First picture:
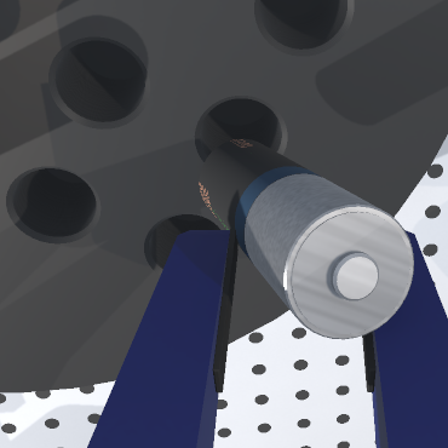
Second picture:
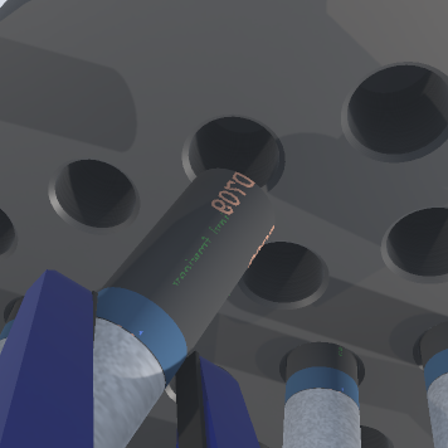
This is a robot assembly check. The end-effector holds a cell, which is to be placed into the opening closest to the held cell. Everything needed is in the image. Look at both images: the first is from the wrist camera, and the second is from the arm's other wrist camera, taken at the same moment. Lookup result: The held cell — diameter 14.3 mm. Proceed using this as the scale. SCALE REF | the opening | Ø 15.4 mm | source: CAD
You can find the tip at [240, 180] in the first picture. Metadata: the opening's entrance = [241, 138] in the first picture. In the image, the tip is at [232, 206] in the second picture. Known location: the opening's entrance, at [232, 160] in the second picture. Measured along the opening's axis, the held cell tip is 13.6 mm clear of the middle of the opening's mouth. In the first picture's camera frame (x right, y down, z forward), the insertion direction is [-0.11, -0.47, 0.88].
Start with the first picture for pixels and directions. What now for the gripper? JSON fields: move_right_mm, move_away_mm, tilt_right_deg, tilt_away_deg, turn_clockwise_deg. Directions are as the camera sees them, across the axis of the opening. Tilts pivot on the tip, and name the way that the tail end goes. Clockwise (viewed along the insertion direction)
{"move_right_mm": 0.6, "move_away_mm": -1.2, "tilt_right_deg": -12, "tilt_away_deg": 18, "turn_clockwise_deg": 0}
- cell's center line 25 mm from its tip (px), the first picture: [282, 215]
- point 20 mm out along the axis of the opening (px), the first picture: [245, 193]
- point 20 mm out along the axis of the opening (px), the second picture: [220, 233]
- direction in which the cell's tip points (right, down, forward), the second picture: [0.52, -0.62, 0.59]
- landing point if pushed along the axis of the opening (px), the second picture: [240, 158]
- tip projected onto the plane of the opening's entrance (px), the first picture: [238, 144]
